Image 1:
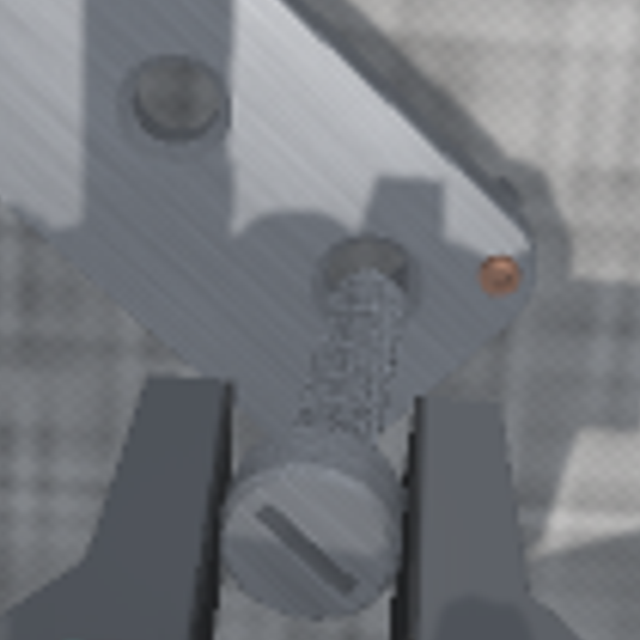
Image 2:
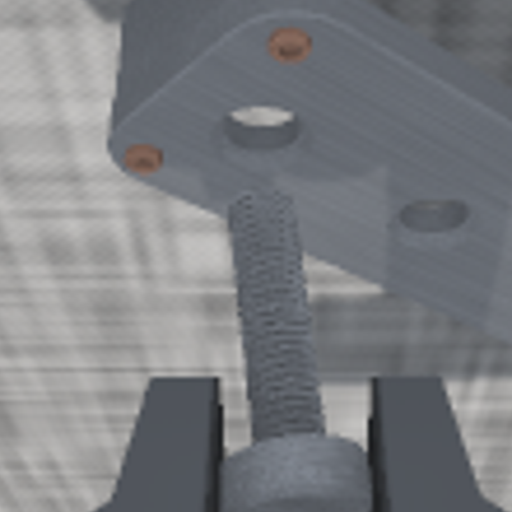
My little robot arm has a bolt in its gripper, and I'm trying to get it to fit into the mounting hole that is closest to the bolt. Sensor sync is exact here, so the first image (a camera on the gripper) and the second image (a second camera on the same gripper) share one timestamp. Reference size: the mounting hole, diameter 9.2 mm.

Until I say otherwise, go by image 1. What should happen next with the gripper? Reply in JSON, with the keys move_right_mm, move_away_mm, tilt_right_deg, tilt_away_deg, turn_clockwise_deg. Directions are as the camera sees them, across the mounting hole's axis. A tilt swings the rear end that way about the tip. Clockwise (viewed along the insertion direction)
{"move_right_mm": -0.2, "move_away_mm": 2.4, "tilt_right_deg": 7, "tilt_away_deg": -2, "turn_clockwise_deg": 0}
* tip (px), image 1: (368, 303)
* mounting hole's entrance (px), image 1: (367, 286)
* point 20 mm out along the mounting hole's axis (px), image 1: (364, 389)
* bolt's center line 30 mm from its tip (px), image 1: (322, 485)
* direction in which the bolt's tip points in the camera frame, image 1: [0.10, -0.29, 0.95]
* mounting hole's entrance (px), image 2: (261, 140)
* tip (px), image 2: (260, 206)
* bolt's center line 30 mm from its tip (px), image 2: (290, 444)
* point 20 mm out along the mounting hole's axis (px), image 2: (259, 288)
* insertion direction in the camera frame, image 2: [-0.01, -0.85, 0.52]
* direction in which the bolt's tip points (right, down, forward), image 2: [-0.12, -0.83, 0.54]
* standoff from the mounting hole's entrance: 8 mm
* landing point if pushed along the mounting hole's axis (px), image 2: (261, 152)
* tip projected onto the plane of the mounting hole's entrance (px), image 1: (369, 267)
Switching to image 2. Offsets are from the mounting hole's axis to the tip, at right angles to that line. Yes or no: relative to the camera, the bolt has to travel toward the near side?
Yes
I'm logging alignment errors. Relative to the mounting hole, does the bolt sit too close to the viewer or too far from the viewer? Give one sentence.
It sits too far from the viewer.
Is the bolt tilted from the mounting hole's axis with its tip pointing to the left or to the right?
left
